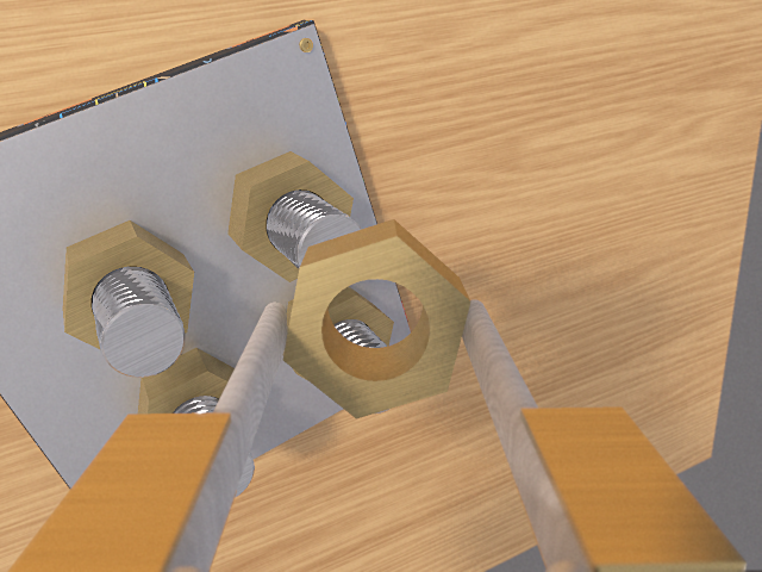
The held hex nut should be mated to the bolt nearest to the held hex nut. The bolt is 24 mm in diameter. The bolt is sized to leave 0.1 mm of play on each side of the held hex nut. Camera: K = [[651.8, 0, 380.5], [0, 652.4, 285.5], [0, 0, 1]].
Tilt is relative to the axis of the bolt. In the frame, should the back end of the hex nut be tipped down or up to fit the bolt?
down
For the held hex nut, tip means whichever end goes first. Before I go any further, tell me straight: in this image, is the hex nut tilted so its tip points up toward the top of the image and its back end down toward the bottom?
No
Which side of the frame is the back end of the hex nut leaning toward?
Left
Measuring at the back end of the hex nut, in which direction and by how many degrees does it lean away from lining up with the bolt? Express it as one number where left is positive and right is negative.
+25°
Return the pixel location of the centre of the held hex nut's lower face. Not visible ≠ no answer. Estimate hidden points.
(375, 303)
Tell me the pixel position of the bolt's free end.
(333, 251)
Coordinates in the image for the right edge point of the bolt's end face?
(365, 246)
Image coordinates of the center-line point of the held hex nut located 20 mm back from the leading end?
(375, 330)
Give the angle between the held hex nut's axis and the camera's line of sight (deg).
18 degrees
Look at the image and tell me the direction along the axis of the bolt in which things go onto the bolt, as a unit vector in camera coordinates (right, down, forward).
[-0.44, -0.35, 0.83]
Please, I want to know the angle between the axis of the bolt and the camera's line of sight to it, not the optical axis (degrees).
29 degrees
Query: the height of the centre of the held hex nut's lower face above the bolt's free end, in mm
43 mm
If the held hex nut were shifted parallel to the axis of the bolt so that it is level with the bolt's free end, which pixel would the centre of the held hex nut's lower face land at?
(315, 252)
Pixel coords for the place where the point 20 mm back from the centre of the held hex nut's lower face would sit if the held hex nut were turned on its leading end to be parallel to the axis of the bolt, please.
(412, 335)
